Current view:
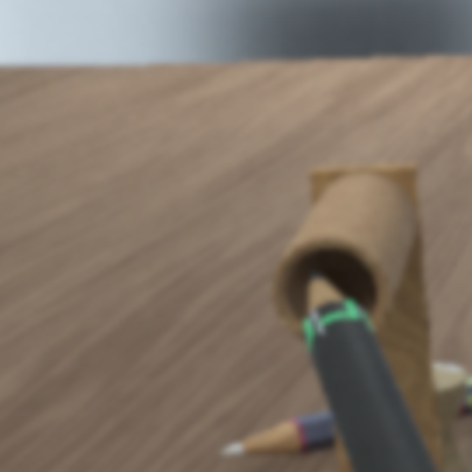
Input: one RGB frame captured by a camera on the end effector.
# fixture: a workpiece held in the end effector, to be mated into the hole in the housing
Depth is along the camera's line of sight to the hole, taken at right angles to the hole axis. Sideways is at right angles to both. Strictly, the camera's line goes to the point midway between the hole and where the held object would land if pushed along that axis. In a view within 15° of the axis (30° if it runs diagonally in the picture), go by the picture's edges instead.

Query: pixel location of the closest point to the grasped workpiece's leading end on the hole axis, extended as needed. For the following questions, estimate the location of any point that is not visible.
[329, 296]
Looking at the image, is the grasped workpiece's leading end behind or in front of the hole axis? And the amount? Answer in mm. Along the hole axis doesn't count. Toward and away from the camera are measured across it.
In front, 2 mm
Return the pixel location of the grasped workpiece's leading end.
[313, 274]
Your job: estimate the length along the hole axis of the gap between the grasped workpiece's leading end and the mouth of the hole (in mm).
1 mm
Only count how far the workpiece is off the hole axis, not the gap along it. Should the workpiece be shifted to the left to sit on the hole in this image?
No
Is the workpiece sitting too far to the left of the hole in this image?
Yes
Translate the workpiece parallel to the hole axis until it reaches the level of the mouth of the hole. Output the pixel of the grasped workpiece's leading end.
[315, 272]
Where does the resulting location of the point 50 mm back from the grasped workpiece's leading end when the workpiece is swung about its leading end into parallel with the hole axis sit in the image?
[263, 366]
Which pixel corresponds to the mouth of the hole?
[330, 294]
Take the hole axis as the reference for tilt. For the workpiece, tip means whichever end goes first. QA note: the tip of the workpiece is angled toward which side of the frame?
Left
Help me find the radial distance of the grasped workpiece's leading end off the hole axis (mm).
5 mm
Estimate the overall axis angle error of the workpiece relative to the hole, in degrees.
20 deg
